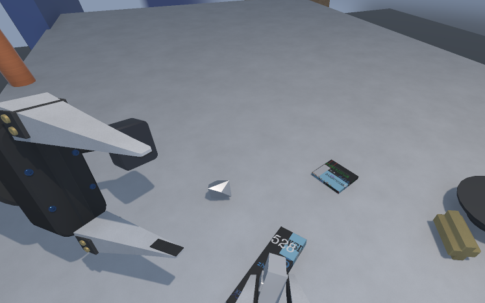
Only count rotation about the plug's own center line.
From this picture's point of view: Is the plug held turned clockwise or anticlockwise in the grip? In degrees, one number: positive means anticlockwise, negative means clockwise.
-18
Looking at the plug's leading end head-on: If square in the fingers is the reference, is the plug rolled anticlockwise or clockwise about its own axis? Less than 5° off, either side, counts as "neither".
Anticlockwise
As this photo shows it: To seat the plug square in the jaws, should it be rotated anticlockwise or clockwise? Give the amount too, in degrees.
Anticlockwise, 18°
